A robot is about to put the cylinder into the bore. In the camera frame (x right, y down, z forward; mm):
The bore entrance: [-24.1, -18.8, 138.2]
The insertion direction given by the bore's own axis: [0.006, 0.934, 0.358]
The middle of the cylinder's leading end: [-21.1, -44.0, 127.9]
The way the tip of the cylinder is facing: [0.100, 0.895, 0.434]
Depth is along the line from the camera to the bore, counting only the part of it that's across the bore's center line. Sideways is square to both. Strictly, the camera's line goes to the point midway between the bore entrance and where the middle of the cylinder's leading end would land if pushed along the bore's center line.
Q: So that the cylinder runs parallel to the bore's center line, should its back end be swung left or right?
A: right
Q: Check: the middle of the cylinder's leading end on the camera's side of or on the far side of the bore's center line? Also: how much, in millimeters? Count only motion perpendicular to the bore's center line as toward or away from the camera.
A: 1.1 mm to the camera's side
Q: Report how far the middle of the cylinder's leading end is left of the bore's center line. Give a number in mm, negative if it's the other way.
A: -2.9
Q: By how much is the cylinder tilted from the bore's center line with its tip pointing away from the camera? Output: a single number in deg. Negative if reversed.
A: 4
